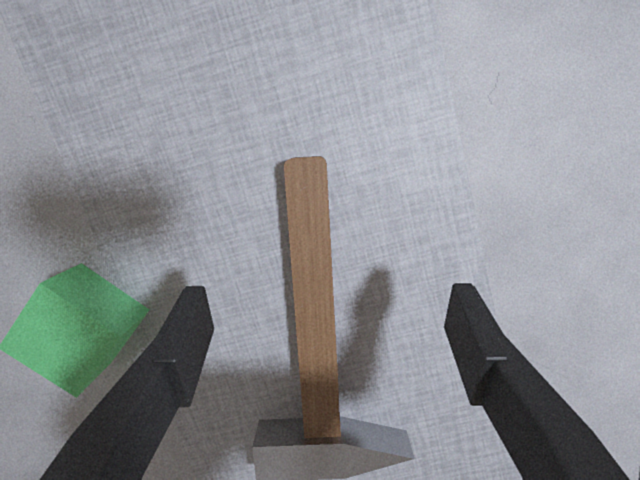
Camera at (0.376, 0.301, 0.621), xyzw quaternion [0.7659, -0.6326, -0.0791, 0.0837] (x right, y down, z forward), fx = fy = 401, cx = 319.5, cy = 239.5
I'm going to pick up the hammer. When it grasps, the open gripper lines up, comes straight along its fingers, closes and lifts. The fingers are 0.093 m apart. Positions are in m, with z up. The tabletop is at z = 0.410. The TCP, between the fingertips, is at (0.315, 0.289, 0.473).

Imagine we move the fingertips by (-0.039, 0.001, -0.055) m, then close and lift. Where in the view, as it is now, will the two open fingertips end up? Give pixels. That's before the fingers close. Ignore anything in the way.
(227, 334) and (397, 333)

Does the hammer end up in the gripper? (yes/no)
yes

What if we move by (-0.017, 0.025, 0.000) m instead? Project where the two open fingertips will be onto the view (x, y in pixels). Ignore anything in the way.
(142, 335) and (374, 333)

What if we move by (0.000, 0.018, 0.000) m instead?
(165, 300) and (402, 297)

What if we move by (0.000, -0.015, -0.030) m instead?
(260, 288) and (460, 286)

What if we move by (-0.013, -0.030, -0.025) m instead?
(286, 324) and (488, 322)

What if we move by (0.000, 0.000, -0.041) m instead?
(233, 275) and (422, 273)

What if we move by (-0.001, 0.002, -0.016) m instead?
(216, 294) and (432, 292)

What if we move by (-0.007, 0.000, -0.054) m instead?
(237, 279) and (413, 277)
